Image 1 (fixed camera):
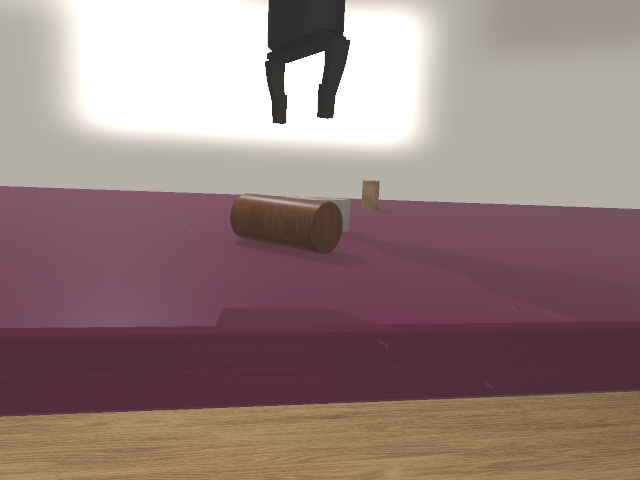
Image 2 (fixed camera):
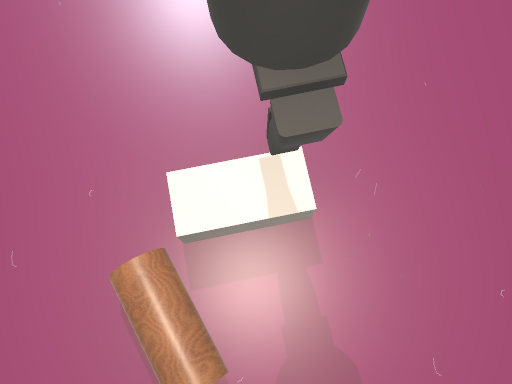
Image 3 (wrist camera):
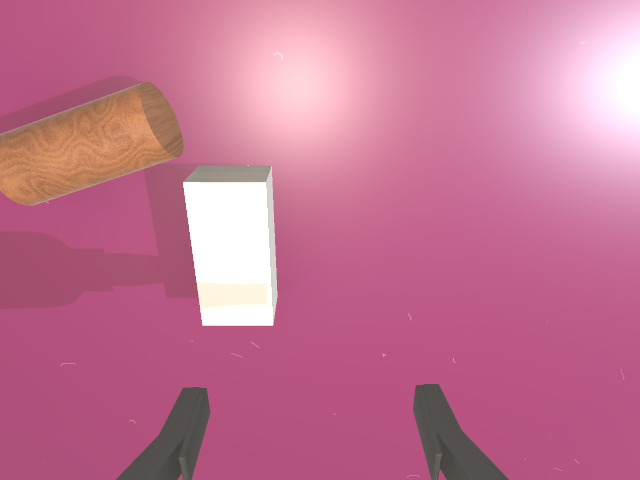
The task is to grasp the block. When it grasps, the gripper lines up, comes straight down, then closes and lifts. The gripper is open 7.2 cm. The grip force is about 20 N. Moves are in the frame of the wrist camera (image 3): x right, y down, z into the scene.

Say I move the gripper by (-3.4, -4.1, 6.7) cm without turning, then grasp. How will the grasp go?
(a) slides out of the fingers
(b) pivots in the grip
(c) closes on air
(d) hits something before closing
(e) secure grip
e

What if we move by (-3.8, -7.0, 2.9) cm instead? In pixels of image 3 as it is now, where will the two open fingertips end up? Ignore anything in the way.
(136, 206) and (307, 204)

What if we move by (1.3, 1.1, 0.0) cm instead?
(246, 430) and (451, 427)
